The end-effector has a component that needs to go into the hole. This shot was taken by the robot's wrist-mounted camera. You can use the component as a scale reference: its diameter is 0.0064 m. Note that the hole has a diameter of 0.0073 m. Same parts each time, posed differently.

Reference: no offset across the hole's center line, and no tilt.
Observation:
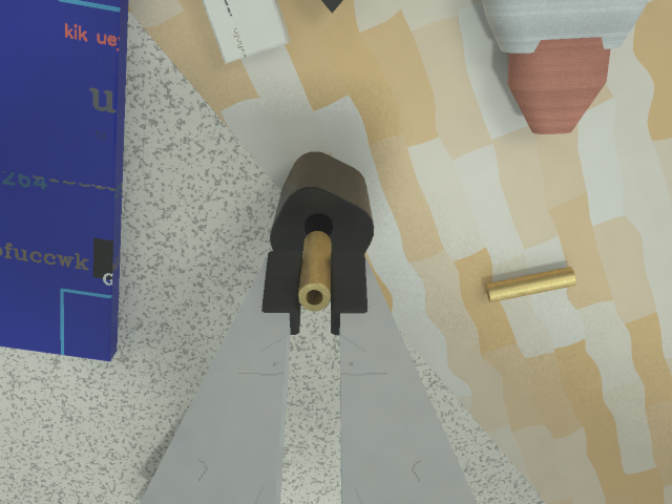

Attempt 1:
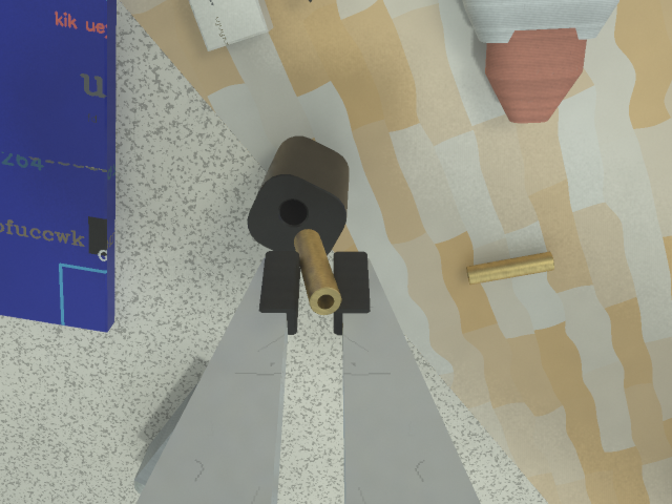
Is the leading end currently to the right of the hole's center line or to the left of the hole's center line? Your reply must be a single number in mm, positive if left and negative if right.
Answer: -5
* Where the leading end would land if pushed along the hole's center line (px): (313, 212)
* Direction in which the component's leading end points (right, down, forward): [-0.17, -0.44, 0.88]
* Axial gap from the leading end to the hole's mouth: 18 mm

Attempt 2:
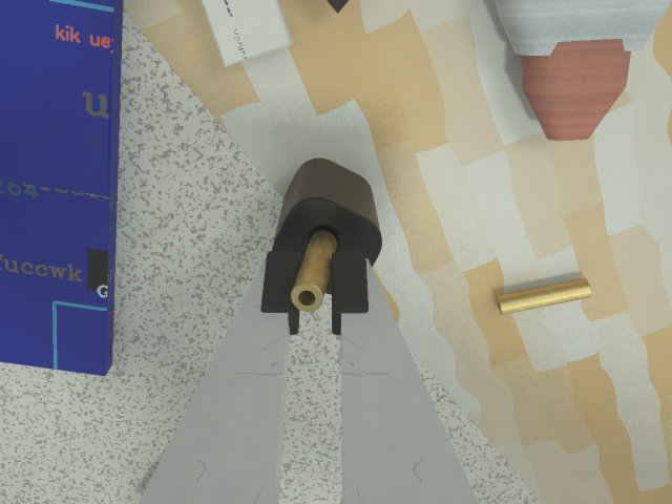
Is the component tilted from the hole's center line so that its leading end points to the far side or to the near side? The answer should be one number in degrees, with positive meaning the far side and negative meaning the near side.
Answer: -1
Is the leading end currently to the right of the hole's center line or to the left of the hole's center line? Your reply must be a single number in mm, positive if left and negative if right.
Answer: 0
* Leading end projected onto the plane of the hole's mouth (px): (323, 240)
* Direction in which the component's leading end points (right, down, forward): [0.10, -0.40, 0.91]
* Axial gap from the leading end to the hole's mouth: 2 mm

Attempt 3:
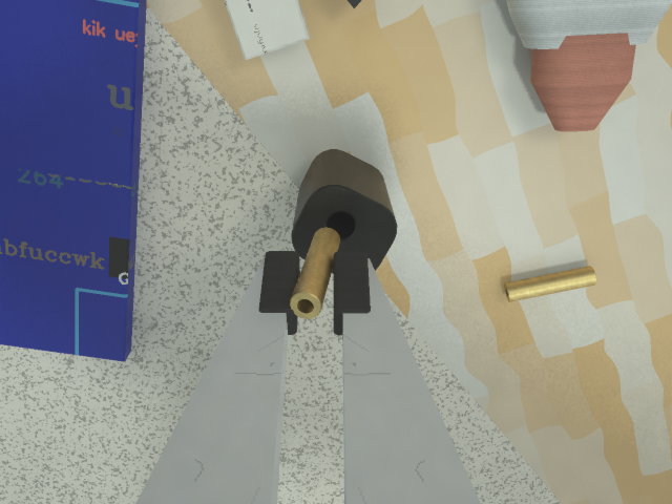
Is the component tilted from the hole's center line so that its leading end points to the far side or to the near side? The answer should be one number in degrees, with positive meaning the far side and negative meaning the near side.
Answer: -7
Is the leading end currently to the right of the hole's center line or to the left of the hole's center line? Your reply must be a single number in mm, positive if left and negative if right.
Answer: 3
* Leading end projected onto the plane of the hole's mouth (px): (327, 226)
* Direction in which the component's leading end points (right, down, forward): [0.14, -0.49, 0.86]
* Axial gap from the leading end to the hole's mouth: 9 mm

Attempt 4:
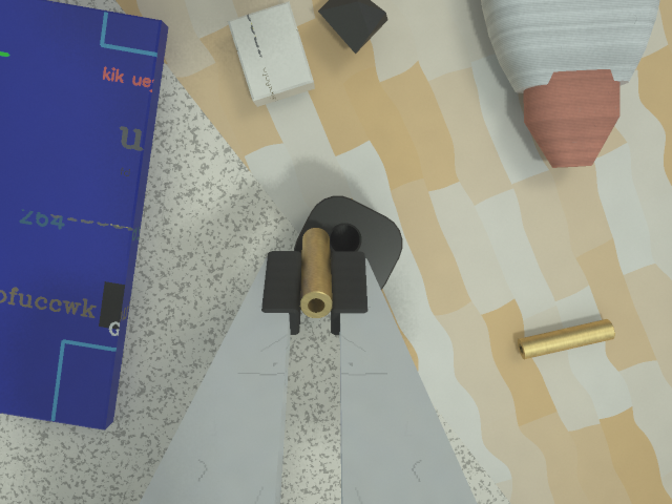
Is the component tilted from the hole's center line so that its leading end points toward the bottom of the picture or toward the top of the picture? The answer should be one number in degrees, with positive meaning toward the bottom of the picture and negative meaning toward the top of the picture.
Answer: -24
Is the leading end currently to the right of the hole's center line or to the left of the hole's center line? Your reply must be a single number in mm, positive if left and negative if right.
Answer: 7
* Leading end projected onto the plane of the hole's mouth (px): (316, 238)
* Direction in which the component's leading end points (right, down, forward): [-0.03, -0.48, 0.88]
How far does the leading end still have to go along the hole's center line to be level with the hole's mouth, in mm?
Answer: Can't tell exactly when looking along the axis: about 0 to 10 mm. A look from the side would help.

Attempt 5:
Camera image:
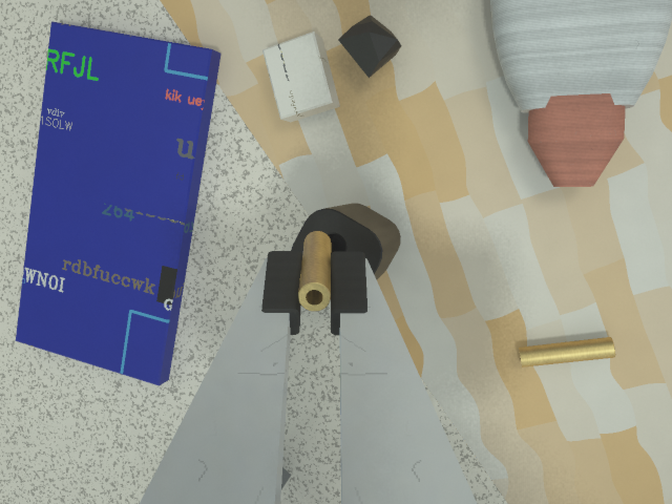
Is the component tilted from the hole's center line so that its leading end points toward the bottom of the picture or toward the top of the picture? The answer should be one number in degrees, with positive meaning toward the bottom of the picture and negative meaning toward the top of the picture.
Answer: -16
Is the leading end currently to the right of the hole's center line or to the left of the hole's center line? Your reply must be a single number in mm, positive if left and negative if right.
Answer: -3
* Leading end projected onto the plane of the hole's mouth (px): (342, 233)
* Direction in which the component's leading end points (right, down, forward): [0.00, -0.39, 0.92]
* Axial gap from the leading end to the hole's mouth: 25 mm

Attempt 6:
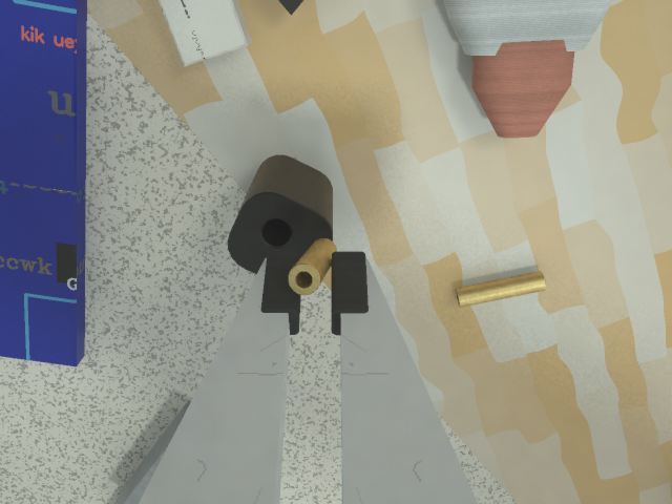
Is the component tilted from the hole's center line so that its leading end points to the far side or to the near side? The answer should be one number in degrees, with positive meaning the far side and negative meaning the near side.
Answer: 11
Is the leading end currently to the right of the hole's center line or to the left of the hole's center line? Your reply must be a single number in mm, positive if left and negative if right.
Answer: -12
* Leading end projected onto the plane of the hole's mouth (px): (324, 238)
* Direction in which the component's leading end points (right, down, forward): [0.12, -0.20, 0.97]
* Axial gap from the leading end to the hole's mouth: 8 mm

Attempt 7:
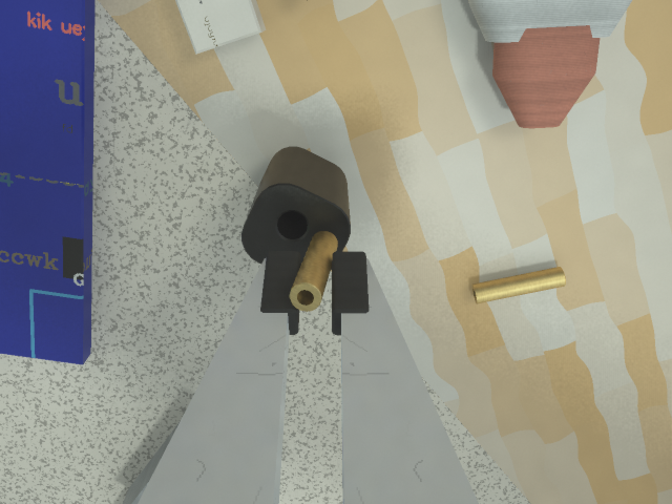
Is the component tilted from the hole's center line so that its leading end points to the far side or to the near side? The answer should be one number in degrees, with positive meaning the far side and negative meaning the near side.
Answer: -1
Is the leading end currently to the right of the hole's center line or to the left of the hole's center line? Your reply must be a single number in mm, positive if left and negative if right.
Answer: -8
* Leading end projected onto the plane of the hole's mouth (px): (324, 237)
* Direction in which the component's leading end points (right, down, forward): [0.12, -0.39, 0.91]
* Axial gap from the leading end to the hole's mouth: 4 mm
